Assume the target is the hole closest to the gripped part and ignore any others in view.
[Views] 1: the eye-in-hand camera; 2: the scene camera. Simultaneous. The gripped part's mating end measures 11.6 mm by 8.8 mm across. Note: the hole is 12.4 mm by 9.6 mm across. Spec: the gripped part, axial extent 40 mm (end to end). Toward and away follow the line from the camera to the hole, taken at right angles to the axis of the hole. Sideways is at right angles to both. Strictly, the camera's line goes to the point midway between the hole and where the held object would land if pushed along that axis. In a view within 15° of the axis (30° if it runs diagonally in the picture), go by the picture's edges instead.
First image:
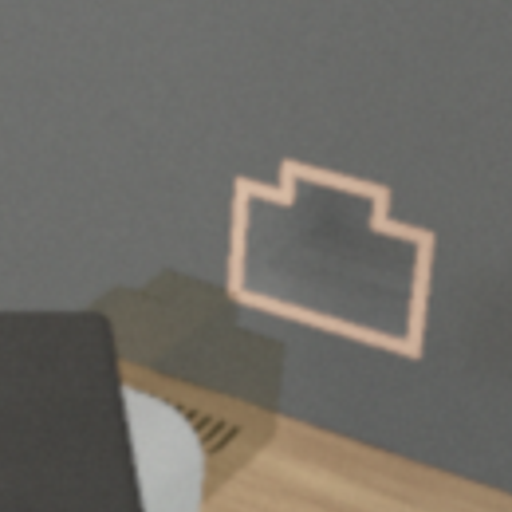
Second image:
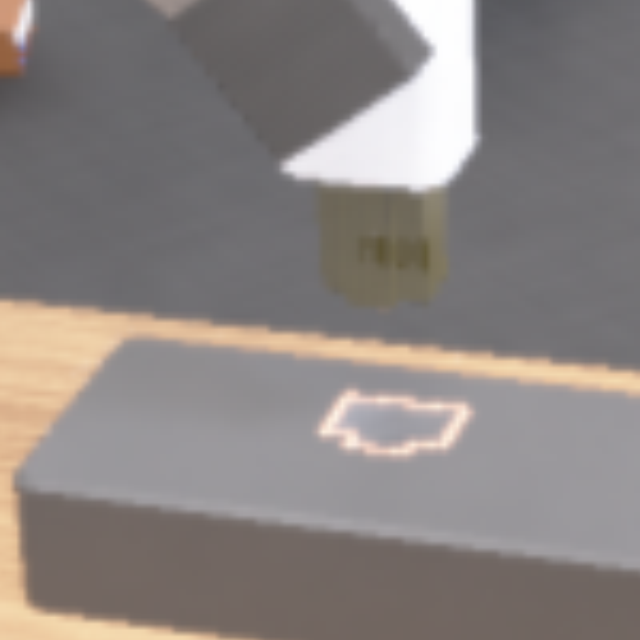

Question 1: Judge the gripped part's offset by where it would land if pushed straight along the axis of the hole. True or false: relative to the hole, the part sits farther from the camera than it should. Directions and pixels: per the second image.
False
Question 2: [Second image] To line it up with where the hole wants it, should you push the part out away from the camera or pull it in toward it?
Push out
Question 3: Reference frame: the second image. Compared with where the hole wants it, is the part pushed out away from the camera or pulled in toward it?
Pulled in
